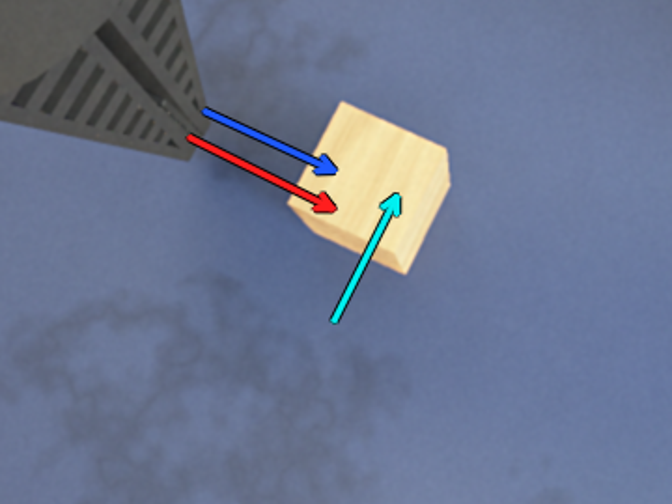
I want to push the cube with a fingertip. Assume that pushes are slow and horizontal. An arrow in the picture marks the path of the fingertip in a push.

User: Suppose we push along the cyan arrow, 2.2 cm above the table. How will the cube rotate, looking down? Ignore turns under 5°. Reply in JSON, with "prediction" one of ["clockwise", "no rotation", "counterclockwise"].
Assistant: {"prediction": "counterclockwise"}

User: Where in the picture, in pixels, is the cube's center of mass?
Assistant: (375, 193)

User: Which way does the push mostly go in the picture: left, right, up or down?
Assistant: up

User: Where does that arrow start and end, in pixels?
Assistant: From (334, 320) to (396, 196)
